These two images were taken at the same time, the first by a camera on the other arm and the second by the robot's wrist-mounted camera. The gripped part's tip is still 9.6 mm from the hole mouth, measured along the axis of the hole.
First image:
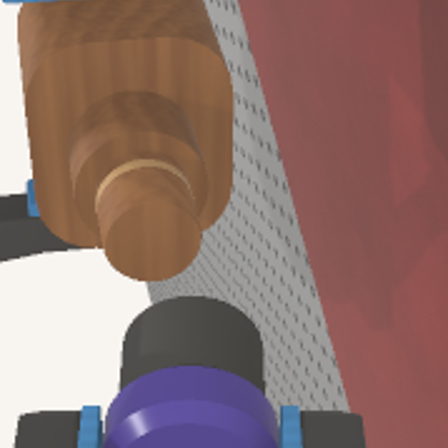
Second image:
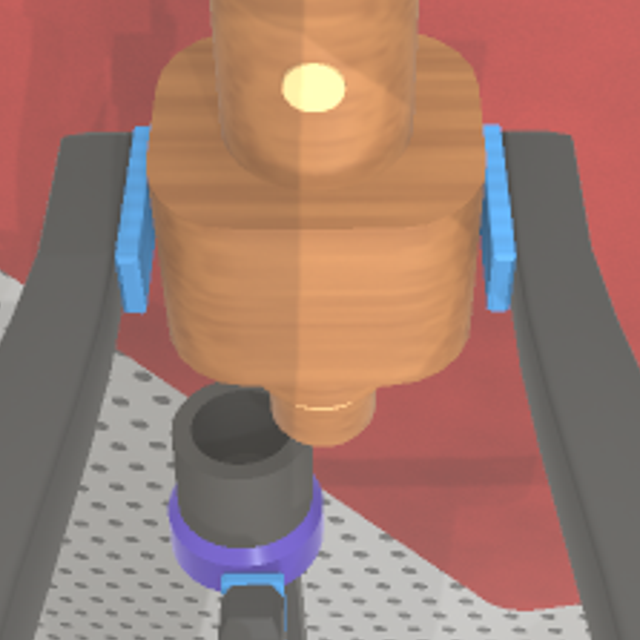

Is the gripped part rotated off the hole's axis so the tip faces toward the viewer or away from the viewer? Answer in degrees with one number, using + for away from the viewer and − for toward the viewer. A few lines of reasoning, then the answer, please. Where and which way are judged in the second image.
Tip at [323, 404]
50 mm back along its center line: [317, 124]
If it were straight, that would be at [321, 79]
The difference has a component of 39.8 px toward the viewer
At about 5.04 px/mm, that's 39.8 / 5.04 = 7.9 mm
Its back end leans asin(7.9 / 50) = 9° that way, so its tip points away from the viewer
Answer: 9
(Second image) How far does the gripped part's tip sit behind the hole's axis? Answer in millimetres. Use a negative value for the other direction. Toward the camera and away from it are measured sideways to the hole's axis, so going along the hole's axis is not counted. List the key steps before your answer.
The second image: tip at [323, 404], hole at [241, 426]
The first image: tip at [153, 243], hole at [192, 351]
Let g be the gap along the axis, d the offset away from the second image's camera, and s the offset to the right in the second image
s ≈ 11.0 mm
In the second image it looks 2.0 mm out along the axis: 0.7 g + 0.72 d - 0.03 s = 2.0
In the first image it looks -5.7 mm across the axis (right is positive): 1.0 d + 0.03 s = -5.7
Solving: g = 9.5 mm, d = -6.0 mm
Answer: -6.0
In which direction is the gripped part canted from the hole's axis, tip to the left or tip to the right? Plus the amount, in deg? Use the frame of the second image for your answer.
right, 1°
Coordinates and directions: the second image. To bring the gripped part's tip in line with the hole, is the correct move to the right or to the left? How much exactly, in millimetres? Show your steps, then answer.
Tip at [323, 404], hole at [241, 426]
Gap along the axis ≈ 9.6 mm
Pushed straight in, it lands at [323, 455]
Its miss has a component of 80.7 px to the right
Scale that way ≈ 7.35 px/mm
Offset = 80.7 / 7.35 = 11.0 mm
Answer: left, 11.0 mm
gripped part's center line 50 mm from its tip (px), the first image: [115, 71]
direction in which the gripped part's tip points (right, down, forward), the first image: [0.16, 0.69, -0.71]
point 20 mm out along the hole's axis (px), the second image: [236, 317]
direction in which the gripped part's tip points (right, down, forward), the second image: [-0.01, 0.71, 0.71]
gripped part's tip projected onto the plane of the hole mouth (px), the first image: [150, 285]
